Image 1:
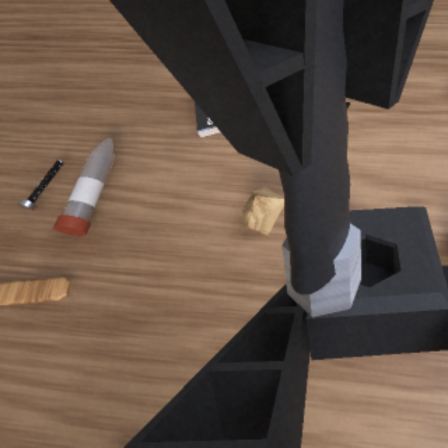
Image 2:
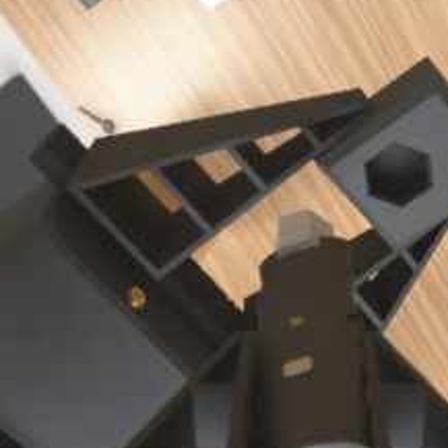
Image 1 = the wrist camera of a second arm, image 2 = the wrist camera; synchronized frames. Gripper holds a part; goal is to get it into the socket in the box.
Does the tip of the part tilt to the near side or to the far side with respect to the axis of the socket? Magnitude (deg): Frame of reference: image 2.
1° to the near side

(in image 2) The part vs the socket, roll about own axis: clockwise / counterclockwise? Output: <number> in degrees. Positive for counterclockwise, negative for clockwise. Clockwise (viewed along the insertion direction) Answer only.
-18

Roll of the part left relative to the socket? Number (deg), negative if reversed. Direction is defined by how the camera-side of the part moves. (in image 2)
-18

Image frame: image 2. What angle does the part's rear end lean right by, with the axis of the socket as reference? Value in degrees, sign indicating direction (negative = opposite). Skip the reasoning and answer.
1

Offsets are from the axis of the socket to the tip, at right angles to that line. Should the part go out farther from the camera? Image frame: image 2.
No

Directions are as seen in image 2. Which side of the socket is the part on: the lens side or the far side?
the far side
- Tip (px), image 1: (325, 288)
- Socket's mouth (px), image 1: (367, 259)
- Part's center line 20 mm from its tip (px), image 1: (319, 200)
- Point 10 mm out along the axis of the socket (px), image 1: (365, 226)
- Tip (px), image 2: (303, 233)
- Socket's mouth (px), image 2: (398, 175)
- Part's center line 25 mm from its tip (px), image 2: (305, 308)
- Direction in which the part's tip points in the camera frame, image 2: [0.02, -0.41, 0.91]
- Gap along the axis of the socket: 0.0143 m
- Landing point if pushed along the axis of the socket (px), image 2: (303, 200)
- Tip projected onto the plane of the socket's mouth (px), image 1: (330, 340)

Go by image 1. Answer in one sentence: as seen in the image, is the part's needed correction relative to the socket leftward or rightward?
Its needed correction is rightward.
